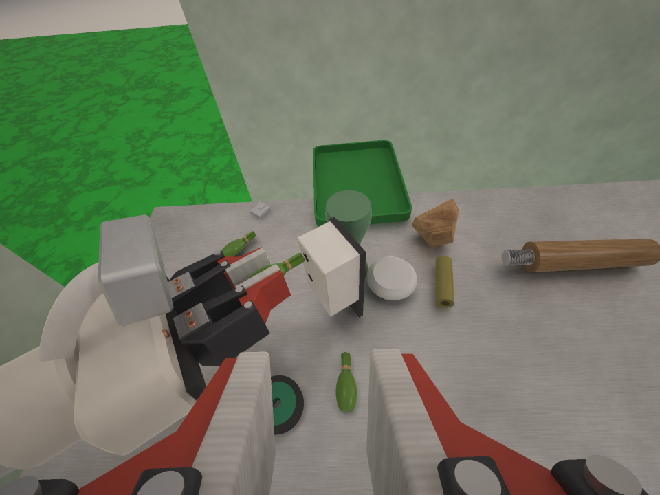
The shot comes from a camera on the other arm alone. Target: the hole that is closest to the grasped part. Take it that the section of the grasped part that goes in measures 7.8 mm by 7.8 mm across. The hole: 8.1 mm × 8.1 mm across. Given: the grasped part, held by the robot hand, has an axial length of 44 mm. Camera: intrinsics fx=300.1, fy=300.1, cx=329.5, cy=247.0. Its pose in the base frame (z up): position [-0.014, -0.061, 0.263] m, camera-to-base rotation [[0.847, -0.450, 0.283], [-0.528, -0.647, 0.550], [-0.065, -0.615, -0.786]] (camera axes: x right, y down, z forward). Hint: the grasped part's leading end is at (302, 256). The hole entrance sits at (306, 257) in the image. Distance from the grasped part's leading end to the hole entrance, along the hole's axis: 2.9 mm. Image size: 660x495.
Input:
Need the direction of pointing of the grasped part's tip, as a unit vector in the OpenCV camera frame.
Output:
[0.82, -0.47, 0.32]

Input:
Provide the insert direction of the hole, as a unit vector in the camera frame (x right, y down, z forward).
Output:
[0.85, -0.45, 0.28]

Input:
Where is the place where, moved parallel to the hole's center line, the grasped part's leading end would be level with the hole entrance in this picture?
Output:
(306, 254)

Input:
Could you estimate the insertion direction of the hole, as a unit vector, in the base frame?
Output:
[1.00, 0.00, 0.00]

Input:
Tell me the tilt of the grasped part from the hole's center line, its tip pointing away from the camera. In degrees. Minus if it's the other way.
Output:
2

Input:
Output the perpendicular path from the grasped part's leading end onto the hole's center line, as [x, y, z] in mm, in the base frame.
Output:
[0.0, 0.9, -4.4]

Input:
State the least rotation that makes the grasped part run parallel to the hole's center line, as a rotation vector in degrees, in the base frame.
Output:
[0, -1, -3]

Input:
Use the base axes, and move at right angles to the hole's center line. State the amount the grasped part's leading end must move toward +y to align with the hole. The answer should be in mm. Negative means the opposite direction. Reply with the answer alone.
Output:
0.9

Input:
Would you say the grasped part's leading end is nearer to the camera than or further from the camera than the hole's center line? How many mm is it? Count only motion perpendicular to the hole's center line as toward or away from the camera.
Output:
Unclear from this view: somewhere between 12.0 mm nearer and 4.0 mm further. A closer look or another angle would help.

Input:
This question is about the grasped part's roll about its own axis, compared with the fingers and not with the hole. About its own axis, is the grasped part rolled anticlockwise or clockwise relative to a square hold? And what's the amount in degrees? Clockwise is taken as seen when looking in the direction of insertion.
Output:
Can't tell exactly from this view: somewhere between 14 degrees clockwise and 29 degrees anticlockwise. I'd look again from closer, or from another side.

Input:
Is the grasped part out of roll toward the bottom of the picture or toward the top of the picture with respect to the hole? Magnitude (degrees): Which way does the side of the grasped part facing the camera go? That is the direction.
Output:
Can't tell exactly from this view: somewhere between 33 degrees up and 10 degrees down. I'd look again from closer, or from another side.

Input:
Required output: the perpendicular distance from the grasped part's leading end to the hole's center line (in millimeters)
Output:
4.5 mm

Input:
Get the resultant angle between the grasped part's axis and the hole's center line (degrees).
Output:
3 degrees
